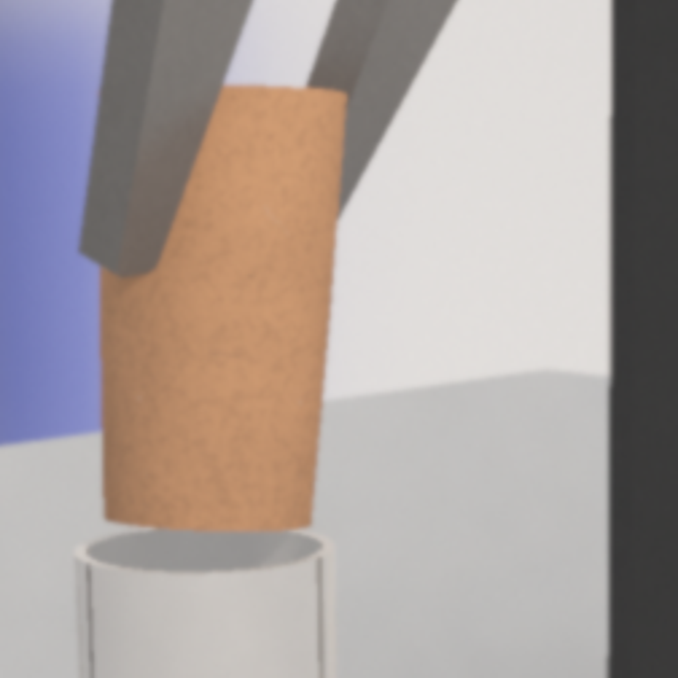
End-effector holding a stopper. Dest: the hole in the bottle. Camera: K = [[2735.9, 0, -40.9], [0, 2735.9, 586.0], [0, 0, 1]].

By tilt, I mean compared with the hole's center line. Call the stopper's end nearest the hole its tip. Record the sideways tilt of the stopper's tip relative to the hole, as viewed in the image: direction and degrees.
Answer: Left, 3.5°

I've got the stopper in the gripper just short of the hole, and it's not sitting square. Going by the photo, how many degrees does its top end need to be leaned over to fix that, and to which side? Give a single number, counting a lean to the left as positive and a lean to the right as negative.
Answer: 3.5°

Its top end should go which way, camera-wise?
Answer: Toward the camera.

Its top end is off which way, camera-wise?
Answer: Away from the camera.

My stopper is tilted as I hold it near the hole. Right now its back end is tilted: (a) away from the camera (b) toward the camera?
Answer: a
